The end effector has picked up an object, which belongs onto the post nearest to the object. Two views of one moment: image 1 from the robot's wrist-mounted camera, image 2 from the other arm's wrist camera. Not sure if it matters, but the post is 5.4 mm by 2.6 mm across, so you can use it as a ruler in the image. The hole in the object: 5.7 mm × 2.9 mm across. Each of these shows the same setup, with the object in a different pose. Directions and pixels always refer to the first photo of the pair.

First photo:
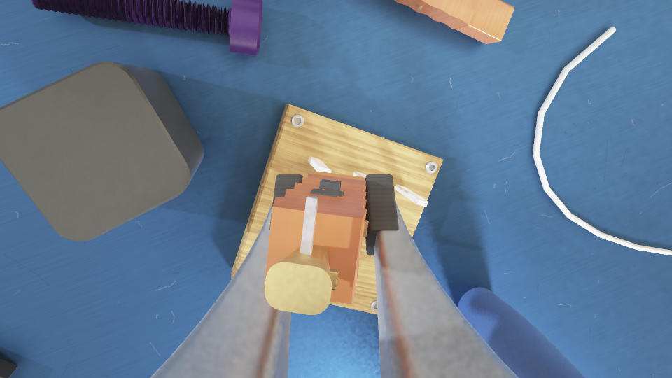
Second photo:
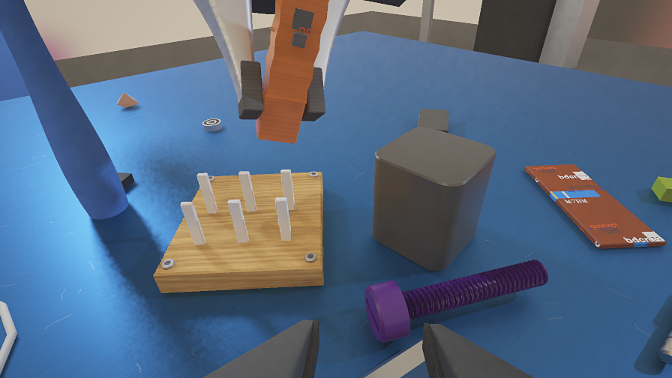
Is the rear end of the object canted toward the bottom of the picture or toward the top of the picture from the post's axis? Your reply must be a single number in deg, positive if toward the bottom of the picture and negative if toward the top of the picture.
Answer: -6

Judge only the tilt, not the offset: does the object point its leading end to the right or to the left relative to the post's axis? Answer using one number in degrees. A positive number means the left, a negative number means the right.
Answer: -16

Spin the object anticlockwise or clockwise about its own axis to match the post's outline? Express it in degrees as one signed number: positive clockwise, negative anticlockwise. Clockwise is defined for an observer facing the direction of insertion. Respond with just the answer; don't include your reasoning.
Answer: 12

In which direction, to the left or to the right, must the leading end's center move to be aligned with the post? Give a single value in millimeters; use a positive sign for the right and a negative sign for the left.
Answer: 1.9
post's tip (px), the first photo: (324, 171)
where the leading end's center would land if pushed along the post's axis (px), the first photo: (319, 173)
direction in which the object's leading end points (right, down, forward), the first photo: [0.07, -0.15, 0.99]

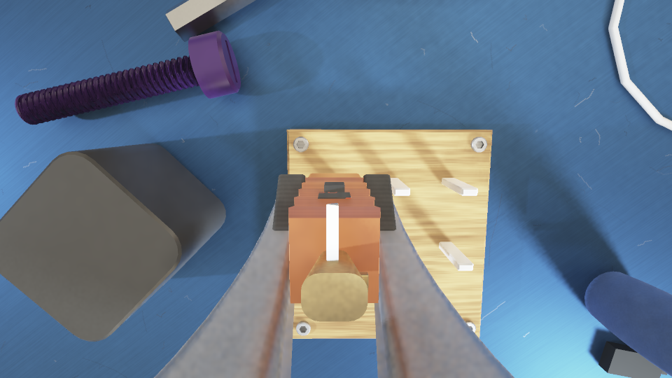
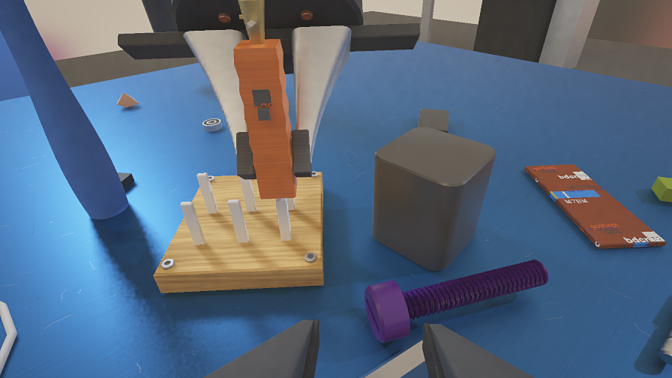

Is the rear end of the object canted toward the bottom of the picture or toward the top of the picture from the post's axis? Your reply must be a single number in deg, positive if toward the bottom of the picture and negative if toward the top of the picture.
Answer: 0

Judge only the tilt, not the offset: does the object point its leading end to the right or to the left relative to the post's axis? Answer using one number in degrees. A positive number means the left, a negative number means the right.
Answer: 0

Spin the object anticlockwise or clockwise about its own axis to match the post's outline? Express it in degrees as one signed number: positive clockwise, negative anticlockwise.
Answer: 0

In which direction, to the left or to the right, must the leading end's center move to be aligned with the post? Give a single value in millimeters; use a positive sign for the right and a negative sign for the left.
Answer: 0.0
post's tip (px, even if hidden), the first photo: (334, 192)
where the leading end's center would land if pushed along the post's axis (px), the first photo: (334, 191)
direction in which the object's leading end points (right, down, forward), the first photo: [0.00, -0.16, 0.99]
